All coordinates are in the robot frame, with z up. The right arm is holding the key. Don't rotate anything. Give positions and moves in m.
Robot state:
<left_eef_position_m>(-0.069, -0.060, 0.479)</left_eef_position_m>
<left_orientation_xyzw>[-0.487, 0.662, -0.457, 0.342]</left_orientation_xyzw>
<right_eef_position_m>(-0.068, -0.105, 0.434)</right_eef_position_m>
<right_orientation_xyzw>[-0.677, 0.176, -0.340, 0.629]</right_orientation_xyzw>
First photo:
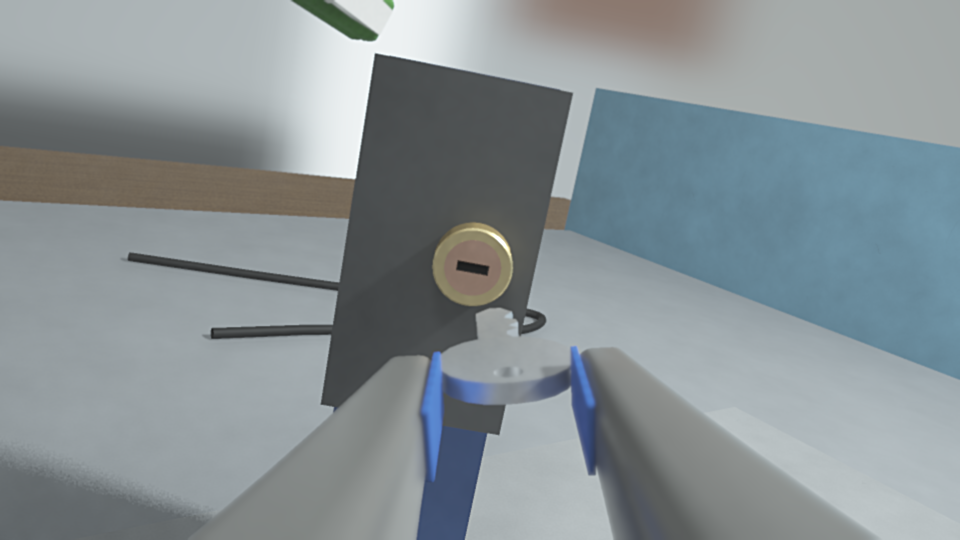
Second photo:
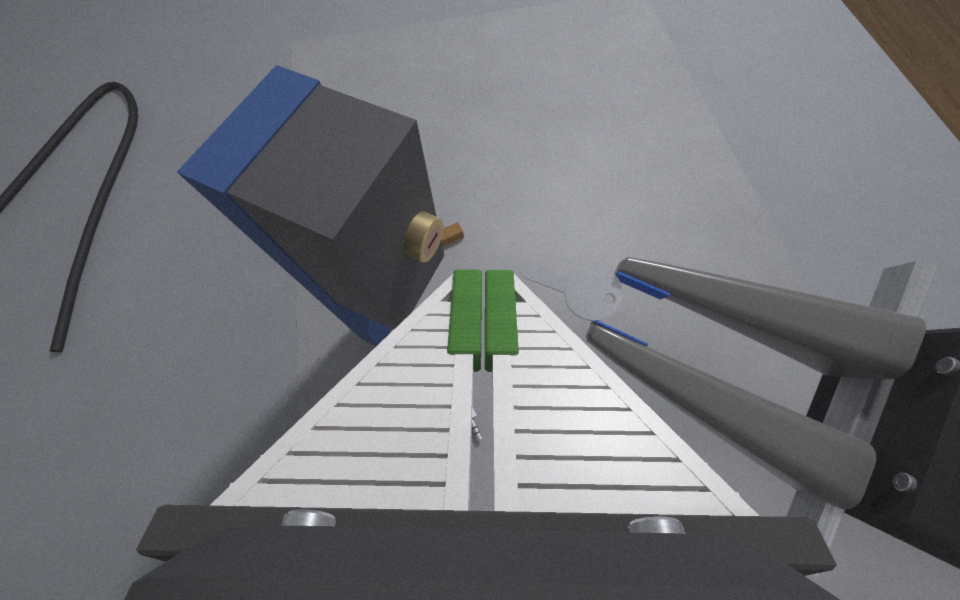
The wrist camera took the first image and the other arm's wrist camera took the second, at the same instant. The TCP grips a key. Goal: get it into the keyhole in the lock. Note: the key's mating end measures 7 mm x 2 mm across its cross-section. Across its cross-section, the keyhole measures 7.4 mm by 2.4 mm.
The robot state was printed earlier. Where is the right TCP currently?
(-0.068, -0.105, 0.434)
